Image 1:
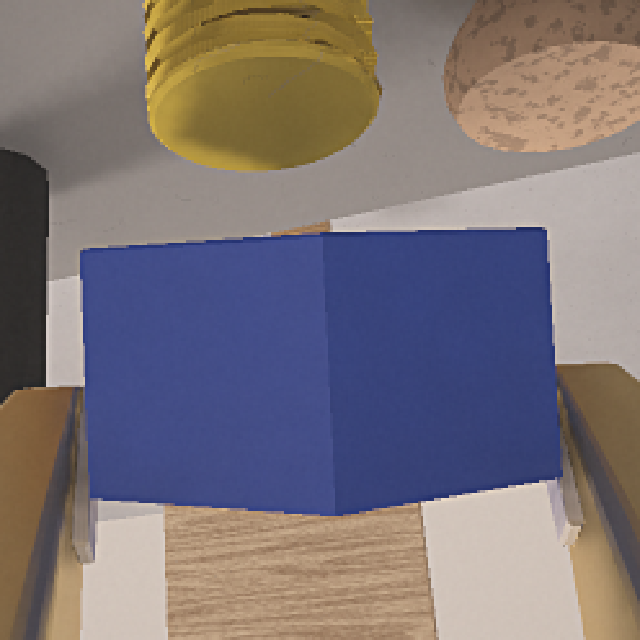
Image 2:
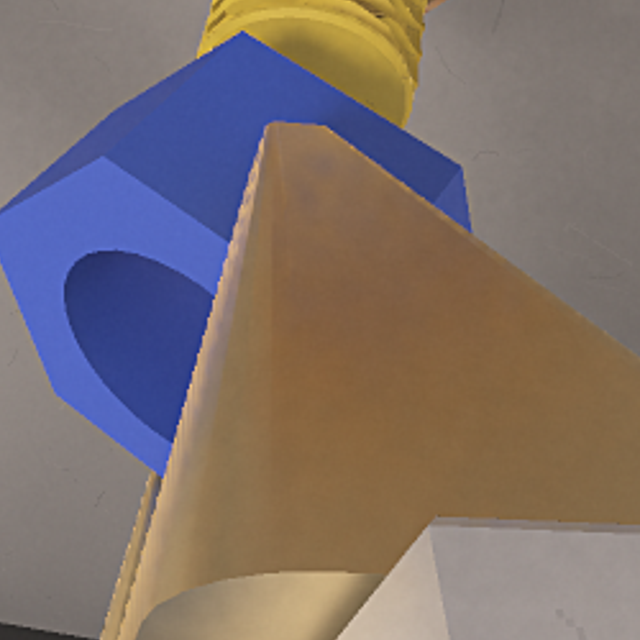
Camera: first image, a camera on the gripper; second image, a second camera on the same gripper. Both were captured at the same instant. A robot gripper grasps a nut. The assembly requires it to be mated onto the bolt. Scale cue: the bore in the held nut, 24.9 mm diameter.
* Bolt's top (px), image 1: [264, 118]
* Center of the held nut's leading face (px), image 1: [305, 242]
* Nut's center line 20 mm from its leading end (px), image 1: [316, 461]
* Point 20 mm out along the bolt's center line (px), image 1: [278, 305]
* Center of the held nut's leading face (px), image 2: [293, 227]
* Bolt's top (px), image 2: [300, 96]
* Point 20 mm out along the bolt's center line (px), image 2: [269, 245]
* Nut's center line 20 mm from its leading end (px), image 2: [176, 361]
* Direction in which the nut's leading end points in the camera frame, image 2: [0.59, -0.55, 0.59]
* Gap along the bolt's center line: 14.8 mm
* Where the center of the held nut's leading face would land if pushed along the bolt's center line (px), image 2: [313, 120]
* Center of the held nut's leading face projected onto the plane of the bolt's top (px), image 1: [292, 104]
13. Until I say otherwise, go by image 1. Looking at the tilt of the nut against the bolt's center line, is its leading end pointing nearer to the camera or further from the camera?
Nearer
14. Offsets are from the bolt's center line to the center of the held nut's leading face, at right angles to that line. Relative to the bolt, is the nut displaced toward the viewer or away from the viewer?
Toward the viewer
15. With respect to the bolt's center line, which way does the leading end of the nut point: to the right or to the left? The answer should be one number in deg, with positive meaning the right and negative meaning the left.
2
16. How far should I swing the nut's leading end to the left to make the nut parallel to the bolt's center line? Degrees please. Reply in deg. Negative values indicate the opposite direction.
2
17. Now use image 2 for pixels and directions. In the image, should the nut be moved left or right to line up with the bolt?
Left
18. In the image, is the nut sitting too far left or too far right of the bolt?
Right
